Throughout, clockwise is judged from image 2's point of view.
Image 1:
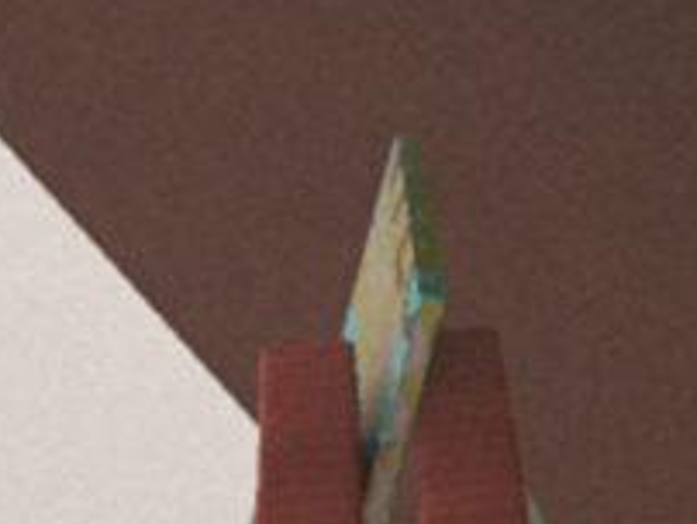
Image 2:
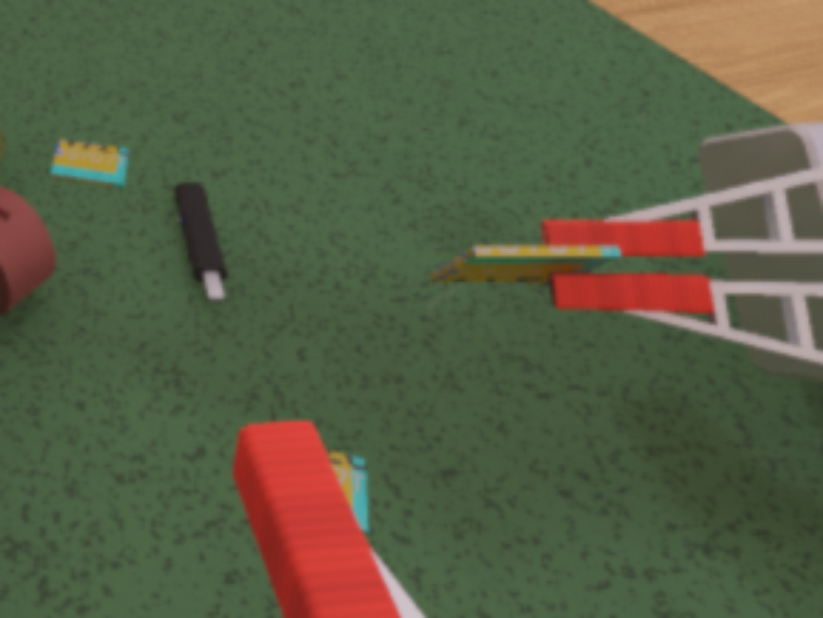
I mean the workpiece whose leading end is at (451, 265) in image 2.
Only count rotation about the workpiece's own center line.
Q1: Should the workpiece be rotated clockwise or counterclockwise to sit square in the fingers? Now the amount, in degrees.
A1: clockwise, 17.9°
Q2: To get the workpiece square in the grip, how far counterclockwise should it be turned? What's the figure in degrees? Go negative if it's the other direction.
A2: -17.9
